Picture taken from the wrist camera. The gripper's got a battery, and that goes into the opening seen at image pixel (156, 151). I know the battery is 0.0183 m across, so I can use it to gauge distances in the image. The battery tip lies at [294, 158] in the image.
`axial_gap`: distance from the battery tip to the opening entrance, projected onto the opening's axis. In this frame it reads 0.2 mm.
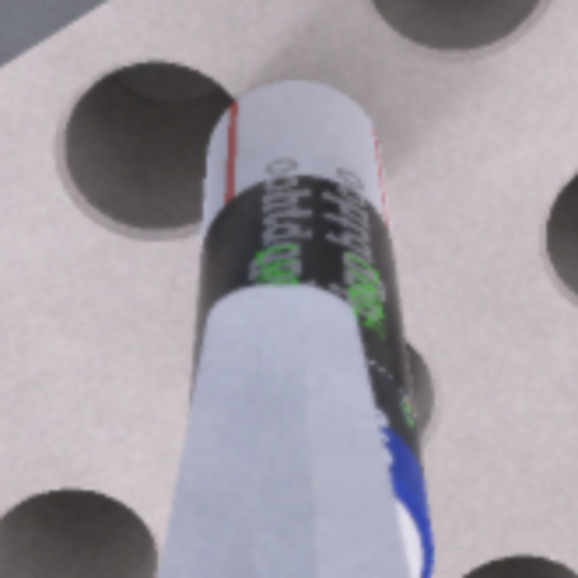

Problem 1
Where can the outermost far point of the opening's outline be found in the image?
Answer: [153, 234]
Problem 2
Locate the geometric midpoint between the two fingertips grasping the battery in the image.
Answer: [278, 413]
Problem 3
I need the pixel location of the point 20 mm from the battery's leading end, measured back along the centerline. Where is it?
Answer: [297, 251]
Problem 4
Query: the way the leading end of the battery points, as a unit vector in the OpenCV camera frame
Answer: [-0.08, -0.31, 0.95]
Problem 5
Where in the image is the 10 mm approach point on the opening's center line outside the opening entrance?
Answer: [150, 194]
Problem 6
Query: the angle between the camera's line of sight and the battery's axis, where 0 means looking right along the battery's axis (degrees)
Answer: 26 deg
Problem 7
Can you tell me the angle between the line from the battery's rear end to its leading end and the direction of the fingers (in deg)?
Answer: 1 deg
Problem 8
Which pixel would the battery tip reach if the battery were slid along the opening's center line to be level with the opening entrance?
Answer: [294, 157]
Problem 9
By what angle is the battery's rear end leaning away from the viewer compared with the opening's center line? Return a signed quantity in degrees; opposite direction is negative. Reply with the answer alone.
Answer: +1
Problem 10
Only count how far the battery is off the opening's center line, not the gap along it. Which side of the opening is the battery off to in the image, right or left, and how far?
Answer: Right, 14 mm
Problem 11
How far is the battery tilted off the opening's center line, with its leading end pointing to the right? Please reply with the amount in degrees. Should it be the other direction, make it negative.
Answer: 0
